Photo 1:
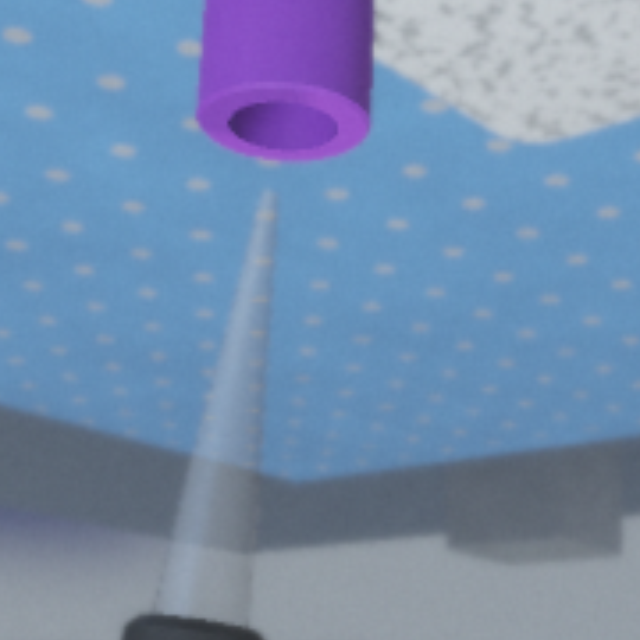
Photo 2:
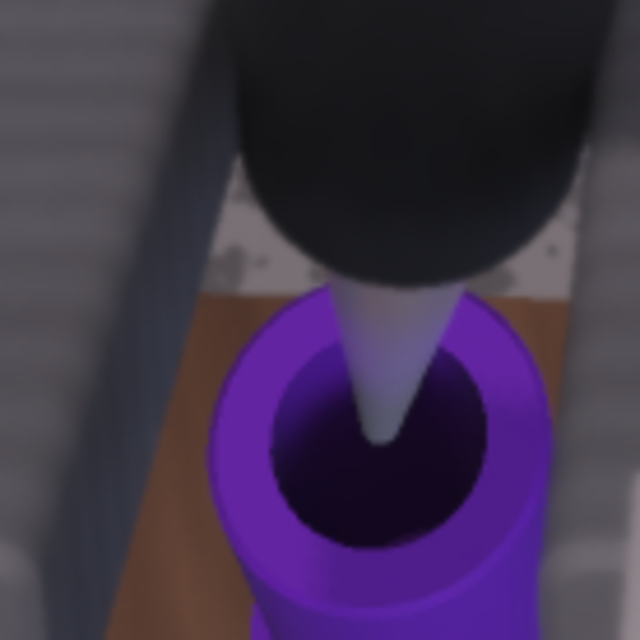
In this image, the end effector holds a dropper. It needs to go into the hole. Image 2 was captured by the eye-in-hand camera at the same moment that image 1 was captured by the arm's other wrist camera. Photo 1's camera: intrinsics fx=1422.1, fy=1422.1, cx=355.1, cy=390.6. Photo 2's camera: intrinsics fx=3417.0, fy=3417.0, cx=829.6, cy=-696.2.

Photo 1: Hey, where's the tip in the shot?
(271, 194)
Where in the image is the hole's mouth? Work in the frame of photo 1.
(283, 127)
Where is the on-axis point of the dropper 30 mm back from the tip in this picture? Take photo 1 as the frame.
(213, 541)
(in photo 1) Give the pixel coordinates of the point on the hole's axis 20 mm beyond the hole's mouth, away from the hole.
(271, 346)
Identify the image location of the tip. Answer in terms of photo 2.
(380, 424)
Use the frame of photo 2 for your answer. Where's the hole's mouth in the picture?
(379, 437)
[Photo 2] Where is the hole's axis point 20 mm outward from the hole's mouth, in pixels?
(341, 301)
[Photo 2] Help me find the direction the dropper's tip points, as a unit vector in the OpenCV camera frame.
[-0.14, 0.55, 0.83]
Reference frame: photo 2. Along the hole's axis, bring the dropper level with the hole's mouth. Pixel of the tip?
(391, 467)
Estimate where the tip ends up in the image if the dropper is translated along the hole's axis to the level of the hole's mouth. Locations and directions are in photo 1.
(275, 120)
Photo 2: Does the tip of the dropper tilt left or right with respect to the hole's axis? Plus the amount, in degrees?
Left, 6°
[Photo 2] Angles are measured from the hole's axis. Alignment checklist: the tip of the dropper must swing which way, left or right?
right
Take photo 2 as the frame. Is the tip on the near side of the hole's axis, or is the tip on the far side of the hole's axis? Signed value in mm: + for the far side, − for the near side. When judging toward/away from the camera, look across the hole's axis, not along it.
-1
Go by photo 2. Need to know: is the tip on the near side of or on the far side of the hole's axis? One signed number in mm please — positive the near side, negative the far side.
+1
